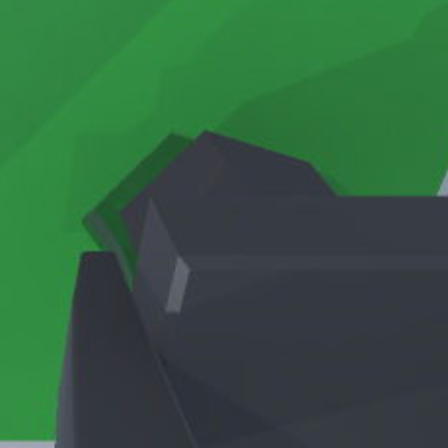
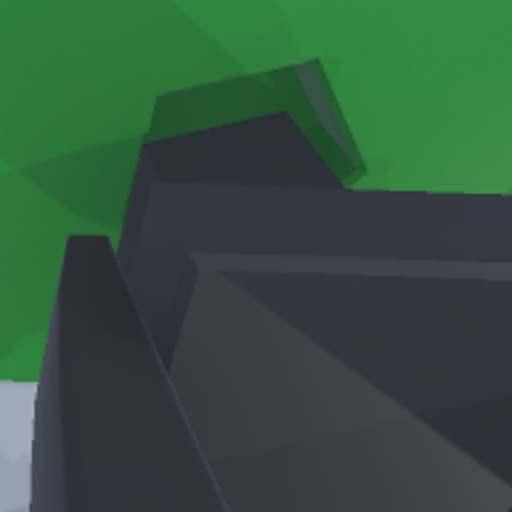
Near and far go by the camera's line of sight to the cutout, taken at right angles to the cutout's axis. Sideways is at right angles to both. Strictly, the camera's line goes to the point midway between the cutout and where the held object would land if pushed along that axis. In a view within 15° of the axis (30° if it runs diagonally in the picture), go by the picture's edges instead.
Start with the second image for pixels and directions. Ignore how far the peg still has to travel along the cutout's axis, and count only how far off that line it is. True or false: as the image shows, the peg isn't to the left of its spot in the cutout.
False
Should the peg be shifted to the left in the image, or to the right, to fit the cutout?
It should be shifted to the right.
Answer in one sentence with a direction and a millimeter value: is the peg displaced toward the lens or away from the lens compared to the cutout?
It is displaced 1.3 mm away from the lens.
